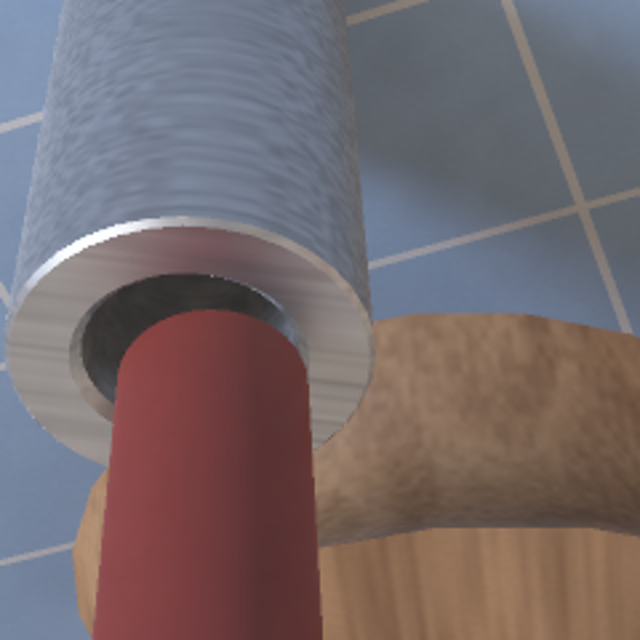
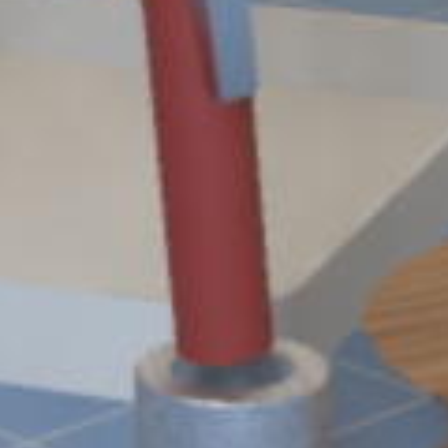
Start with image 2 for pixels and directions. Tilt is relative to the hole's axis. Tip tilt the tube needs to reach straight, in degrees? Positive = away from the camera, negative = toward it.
-2°
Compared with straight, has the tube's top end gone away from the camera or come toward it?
Toward
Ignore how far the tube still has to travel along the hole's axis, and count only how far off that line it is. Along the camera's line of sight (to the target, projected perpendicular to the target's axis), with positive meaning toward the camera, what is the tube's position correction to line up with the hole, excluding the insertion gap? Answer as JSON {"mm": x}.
{"mm": 1.3}
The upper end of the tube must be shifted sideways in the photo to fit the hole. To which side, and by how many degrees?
Right, 5°
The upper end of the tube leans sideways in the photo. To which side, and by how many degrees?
Left, 5°
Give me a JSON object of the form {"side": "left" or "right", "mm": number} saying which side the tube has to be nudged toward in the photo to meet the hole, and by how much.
{"side": "right", "mm": 1.0}
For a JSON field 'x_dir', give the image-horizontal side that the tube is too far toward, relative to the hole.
left
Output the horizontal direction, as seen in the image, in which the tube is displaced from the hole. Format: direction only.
left
